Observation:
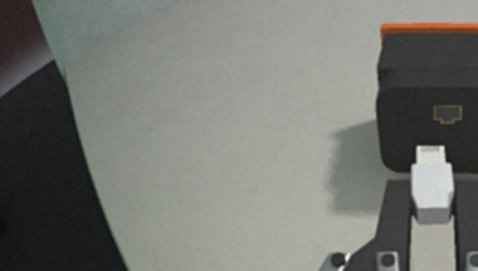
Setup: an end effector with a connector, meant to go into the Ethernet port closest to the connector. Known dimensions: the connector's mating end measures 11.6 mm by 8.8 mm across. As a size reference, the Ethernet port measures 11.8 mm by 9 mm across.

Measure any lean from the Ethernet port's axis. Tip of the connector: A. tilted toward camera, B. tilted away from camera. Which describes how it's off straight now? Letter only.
B
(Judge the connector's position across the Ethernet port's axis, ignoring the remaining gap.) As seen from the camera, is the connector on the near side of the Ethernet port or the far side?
far
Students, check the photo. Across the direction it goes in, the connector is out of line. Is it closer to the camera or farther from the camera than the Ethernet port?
Farther
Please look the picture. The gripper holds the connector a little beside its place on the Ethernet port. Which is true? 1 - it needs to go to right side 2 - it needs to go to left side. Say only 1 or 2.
1
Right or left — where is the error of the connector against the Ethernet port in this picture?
Left
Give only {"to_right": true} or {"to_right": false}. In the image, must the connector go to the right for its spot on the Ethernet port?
{"to_right": true}
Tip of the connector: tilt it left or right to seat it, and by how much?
Right by 2°
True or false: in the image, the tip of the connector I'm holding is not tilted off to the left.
False
